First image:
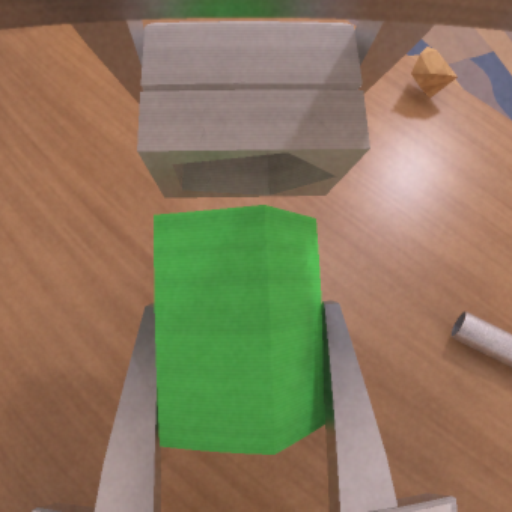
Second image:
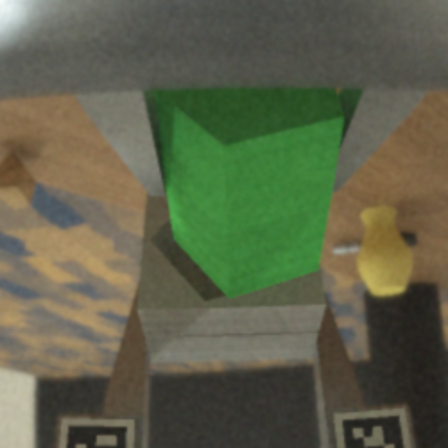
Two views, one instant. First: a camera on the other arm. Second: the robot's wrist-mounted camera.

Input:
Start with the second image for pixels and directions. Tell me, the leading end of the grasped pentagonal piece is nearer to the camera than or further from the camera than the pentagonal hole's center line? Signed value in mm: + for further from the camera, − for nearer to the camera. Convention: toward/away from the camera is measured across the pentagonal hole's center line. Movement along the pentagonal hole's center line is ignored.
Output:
-7.3
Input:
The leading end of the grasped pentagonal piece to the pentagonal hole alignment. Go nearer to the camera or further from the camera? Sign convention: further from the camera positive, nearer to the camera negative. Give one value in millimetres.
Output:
7.3
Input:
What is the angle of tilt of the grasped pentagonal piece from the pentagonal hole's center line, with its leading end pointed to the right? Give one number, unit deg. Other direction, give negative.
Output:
1
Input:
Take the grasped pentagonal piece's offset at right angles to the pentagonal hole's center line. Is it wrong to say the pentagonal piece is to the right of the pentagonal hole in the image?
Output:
No
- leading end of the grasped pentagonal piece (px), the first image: (230, 222)
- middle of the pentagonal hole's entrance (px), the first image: (249, 178)
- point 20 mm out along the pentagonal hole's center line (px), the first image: (252, 285)
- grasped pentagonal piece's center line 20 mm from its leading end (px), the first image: (235, 341)
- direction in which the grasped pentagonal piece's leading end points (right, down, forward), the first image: [-0.03, -0.95, 0.31]
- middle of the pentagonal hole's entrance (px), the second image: (229, 237)
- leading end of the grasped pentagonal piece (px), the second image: (250, 235)
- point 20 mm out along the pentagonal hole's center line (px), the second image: (229, 168)
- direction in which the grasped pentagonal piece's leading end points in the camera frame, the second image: [0.04, 0.61, 0.79]
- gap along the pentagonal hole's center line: 9.5 mm
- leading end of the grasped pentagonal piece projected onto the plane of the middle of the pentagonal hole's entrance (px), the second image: (249, 265)
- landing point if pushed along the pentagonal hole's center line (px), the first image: (230, 167)
